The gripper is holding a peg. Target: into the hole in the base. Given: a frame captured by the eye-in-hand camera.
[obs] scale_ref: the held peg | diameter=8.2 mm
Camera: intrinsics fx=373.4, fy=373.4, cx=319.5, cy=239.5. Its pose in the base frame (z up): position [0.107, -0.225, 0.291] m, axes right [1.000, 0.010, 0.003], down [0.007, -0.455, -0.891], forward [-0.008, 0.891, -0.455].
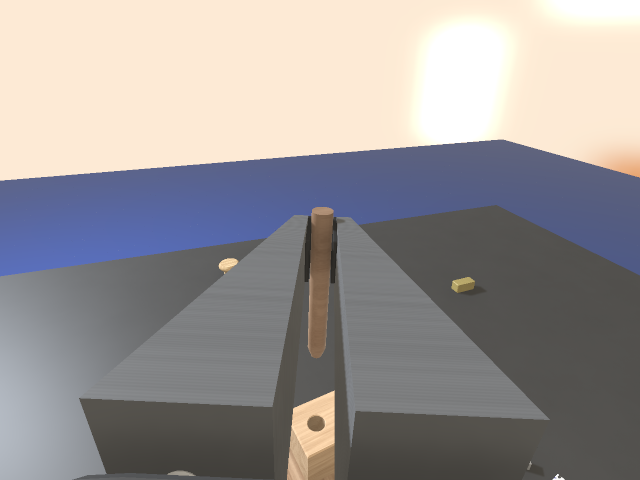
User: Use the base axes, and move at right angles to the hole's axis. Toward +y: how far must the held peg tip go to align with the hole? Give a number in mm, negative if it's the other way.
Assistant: -7.5

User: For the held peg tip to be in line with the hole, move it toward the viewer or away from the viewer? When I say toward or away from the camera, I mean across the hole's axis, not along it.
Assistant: Toward

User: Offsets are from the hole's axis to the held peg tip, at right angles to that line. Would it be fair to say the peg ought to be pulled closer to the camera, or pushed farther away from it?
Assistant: pulled

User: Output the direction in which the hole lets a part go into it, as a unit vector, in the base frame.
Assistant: [0.00, 0.00, -1.00]

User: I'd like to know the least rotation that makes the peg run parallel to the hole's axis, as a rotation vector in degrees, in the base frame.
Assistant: [0, -2, 0]

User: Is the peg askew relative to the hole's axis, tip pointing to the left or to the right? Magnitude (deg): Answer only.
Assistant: 2° left

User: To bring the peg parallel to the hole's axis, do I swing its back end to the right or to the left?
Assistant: Left
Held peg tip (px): (316, 354)
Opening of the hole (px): (316, 423)
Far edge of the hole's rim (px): (316, 415)
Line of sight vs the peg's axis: 46°
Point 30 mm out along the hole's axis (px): (316, 378)
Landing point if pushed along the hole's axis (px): (316, 409)
